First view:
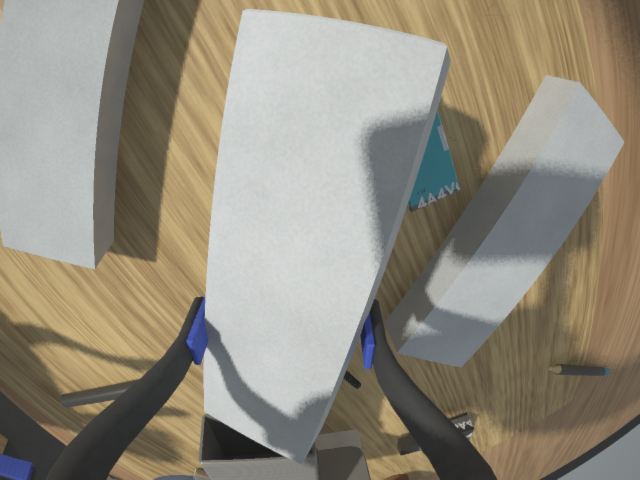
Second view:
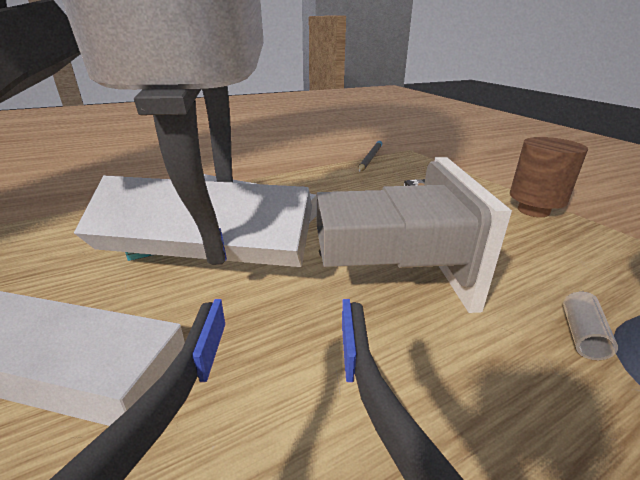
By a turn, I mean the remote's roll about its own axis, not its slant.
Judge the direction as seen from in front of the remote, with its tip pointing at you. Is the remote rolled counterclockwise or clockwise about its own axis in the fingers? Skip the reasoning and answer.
counterclockwise
